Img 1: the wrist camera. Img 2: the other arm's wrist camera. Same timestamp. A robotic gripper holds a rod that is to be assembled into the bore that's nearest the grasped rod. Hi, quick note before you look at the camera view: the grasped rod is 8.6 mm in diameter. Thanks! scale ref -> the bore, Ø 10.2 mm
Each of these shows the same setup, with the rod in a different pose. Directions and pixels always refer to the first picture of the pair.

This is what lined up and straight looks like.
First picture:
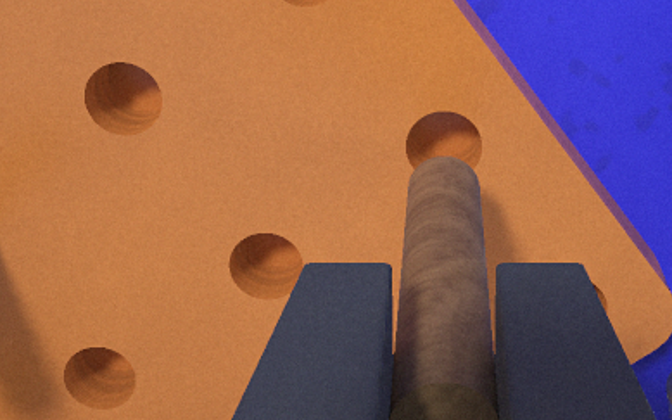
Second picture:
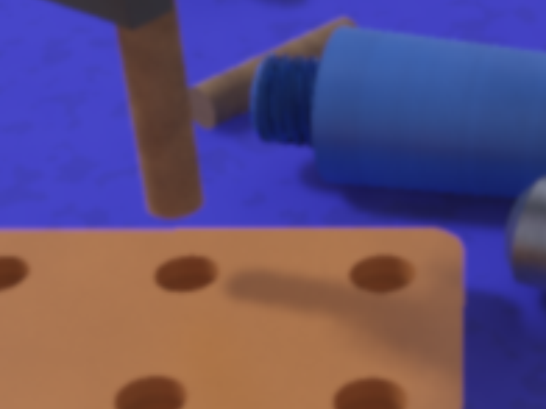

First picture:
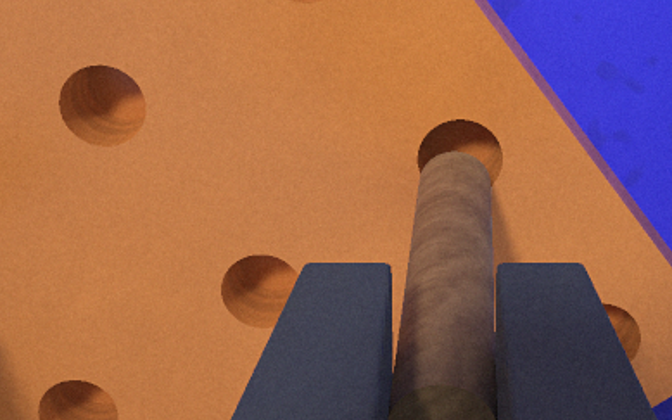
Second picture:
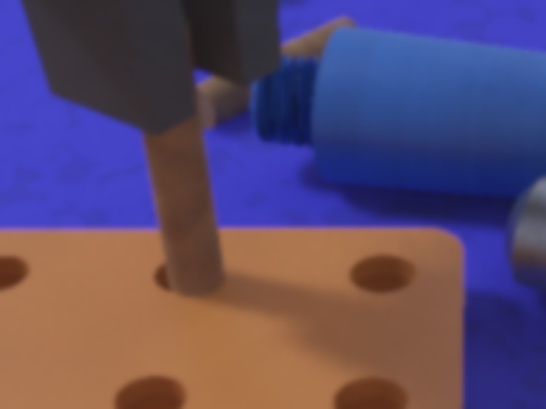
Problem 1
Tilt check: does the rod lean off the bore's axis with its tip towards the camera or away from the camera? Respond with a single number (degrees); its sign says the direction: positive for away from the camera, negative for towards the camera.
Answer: -1
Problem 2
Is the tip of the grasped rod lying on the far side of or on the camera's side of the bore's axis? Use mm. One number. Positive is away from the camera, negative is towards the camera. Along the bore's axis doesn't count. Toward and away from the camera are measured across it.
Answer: +3.1
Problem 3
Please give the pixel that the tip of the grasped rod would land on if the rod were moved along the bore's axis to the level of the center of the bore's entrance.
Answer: (454, 183)

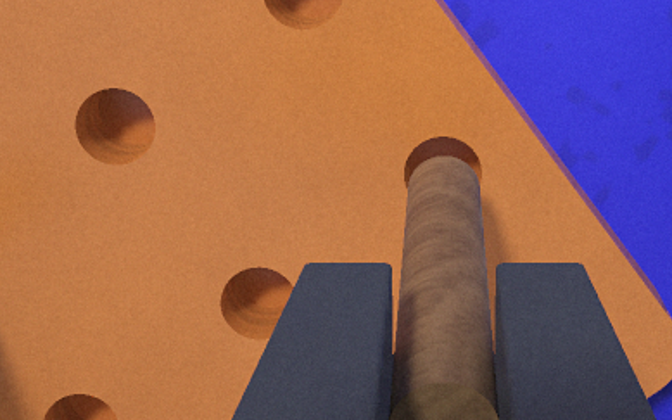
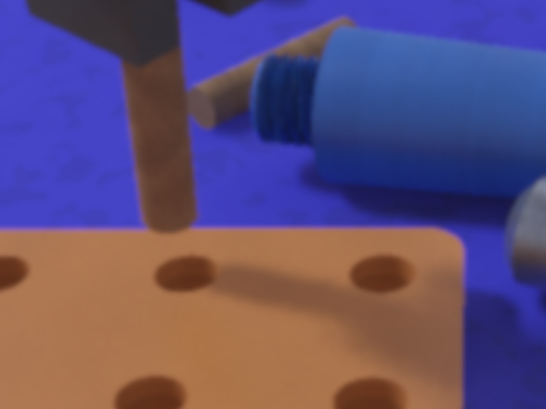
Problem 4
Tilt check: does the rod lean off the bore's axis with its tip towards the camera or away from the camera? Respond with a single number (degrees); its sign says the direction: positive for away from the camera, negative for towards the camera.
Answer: -5
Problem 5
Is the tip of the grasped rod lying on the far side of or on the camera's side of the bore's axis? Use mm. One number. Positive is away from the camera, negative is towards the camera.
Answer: -1.7
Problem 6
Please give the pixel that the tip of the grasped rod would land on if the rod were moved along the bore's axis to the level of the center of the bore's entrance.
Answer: (442, 161)
